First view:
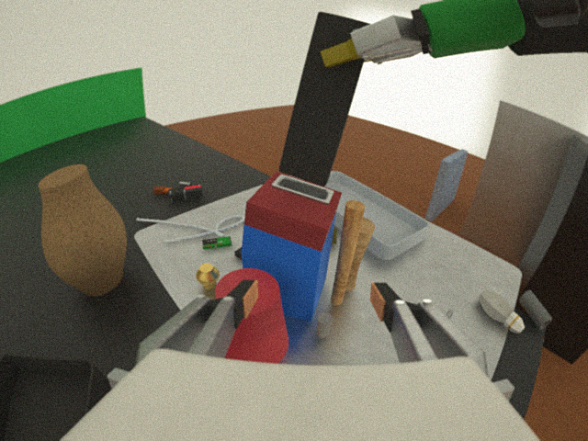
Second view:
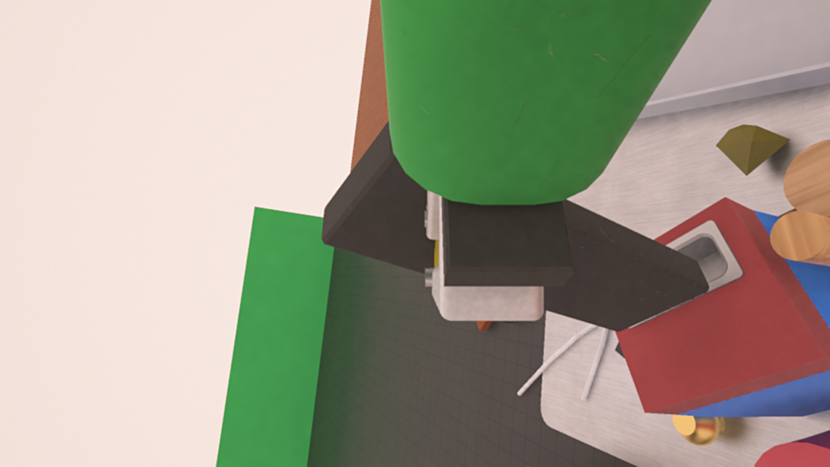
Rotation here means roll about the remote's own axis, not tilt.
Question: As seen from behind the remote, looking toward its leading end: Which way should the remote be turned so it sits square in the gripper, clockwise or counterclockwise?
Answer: Clockwise

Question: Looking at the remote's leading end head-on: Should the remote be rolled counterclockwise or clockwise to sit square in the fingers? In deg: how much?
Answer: Counterclockwise, 9 degrees

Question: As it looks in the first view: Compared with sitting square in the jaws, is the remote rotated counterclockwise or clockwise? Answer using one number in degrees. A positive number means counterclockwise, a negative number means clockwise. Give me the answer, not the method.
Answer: 9

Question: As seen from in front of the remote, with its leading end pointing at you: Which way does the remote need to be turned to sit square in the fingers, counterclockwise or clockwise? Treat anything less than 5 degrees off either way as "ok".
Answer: Counterclockwise
